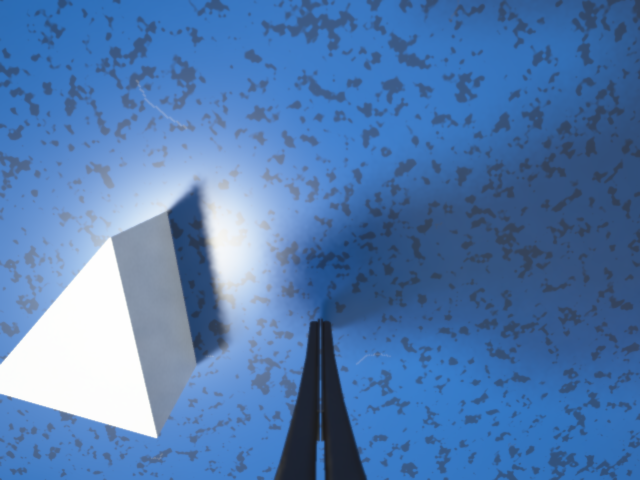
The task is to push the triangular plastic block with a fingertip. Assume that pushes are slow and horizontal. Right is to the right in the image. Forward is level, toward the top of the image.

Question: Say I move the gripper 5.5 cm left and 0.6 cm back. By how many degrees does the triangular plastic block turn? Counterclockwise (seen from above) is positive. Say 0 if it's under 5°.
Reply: -37
